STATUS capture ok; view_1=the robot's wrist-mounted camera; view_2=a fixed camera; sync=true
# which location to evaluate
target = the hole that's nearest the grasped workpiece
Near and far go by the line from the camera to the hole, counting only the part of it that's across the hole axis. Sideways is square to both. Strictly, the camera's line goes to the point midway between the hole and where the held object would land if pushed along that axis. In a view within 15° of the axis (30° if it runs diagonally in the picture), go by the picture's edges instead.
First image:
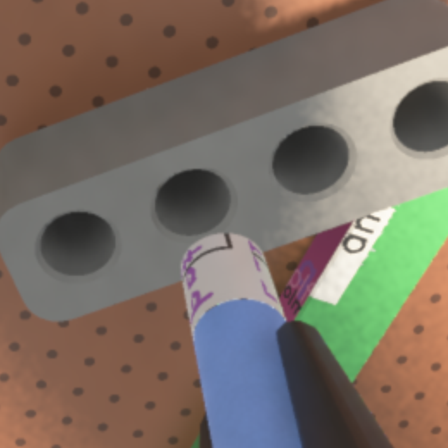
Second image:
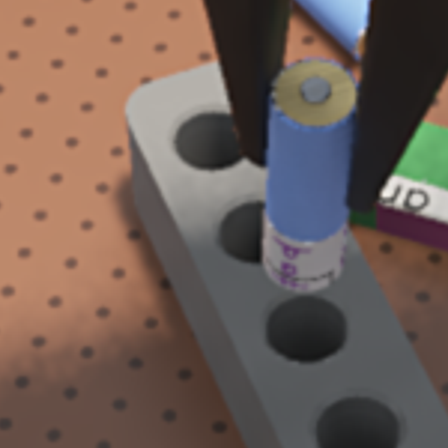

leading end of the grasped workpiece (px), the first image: (222, 266)
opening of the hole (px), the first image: (194, 205)
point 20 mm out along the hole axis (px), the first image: (221, 267)
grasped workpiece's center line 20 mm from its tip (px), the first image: (245, 353)
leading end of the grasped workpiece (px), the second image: (303, 257)
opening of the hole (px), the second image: (306, 325)
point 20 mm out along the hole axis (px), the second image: (305, 258)
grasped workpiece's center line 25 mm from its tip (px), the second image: (309, 179)
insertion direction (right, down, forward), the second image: [0.04, 0.62, 0.78]
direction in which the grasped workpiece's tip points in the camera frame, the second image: [-0.01, 0.54, 0.84]
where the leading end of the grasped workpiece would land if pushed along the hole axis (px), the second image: (304, 325)
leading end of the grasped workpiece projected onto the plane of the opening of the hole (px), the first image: (194, 204)

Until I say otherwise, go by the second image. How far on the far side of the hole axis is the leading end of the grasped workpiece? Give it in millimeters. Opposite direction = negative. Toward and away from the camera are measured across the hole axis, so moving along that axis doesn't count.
+0.1

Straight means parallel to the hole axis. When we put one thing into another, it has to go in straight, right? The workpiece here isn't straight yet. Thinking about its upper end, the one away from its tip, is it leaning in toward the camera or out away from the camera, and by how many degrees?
In toward the camera, 5.6 degrees.

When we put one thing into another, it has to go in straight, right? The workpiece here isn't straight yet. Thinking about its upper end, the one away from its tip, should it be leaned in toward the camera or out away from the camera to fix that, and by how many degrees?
Out away from the camera, 5.6 degrees.
